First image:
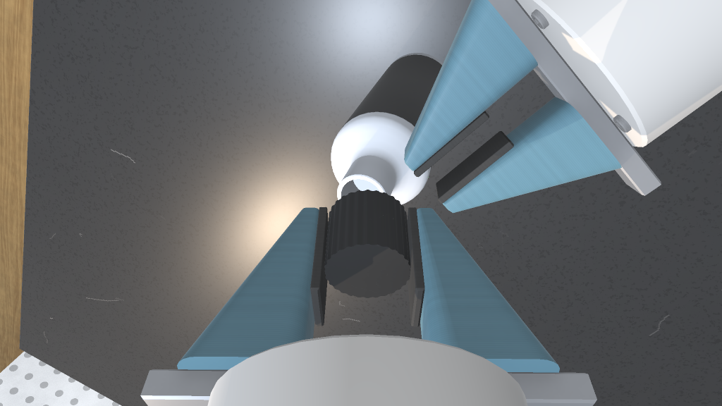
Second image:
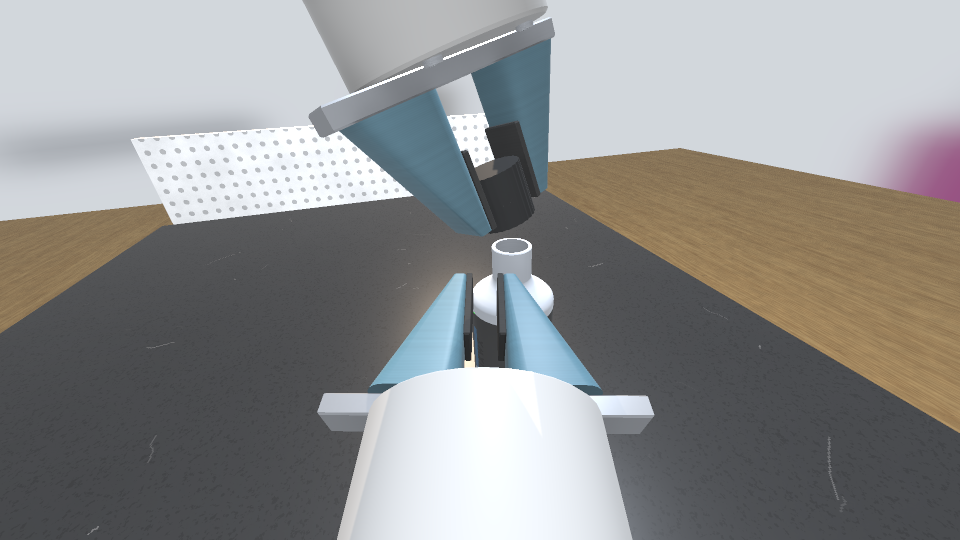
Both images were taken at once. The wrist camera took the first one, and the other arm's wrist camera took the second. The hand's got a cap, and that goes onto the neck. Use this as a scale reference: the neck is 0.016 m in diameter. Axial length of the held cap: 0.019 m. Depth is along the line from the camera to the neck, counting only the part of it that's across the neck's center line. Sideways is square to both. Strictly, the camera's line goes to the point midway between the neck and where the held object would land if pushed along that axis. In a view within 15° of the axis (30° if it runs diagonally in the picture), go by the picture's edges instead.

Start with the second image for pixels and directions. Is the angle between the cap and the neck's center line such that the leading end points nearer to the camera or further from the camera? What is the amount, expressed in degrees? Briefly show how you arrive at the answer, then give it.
Leading end at (505, 218)
10 mm back along its center line: (496, 193)
If it were straight, that would be at (505, 191)
The difference has a component of 0.4 px nearer to the camera
At about 0.81 px/mm, that's 0.4 / 0.81 = 0.5 mm
Its rear end leans asin(0.5 / 10) = 3° that way, so its leading end points further from the camera
=> Further, 3°
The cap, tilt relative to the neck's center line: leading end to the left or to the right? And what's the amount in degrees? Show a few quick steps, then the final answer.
Leading end at (505, 218)
10 mm back along its center line: (496, 193)
If it were straight, that would be at (505, 191)
The difference has a component of 8.9 px to the left
At about 2.86 px/mm, that's 8.9 / 2.86 = 3.1 mm
Its rear end leans asin(3.1 / 10) = 18° that way, so its leading end points to the right
=> Right, 18°
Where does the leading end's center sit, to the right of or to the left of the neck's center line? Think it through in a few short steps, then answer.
Leading end at (505, 218), neck at (511, 245)
Gap along the axis ≈ 13.5 mm
Pushed straight on, it lands at (506, 251)
Its miss has a component of 5.6 px to the left
Scale that way ≈ 2.57 px/mm
Offset = 5.6 / 2.57 = 2.2 mm
=> Left
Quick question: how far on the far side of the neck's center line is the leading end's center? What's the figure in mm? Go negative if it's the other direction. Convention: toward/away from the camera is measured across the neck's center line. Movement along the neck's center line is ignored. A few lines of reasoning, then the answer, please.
The second image: leading end at (505, 218), neck at (511, 245)
The first image: leading end at (367, 218), neck at (361, 197)
Let g be the gap along the axis, d the offset away from the second image's camera, and s the offset to the right in the second image
s ≈ -2.2 mm
In the second image it looks 10.0 mm out along the axis: 0.91 g + 0.42 d = 10.0
In the first image it looks 4.4 mm out along the axis: 0.57 g + 0.75 d - 0.34 s = 4.4
Solving: g = 13.5 mm, d = -5.4 mm
=> -5.4
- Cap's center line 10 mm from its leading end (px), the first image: (367, 245)
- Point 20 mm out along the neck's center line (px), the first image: (342, 235)
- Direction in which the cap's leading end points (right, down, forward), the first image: [0.01, -0.69, 0.72]
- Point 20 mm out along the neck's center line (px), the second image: (511, 196)
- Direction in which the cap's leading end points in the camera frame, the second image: [0.35, 0.81, 0.47]
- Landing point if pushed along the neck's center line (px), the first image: (378, 194)
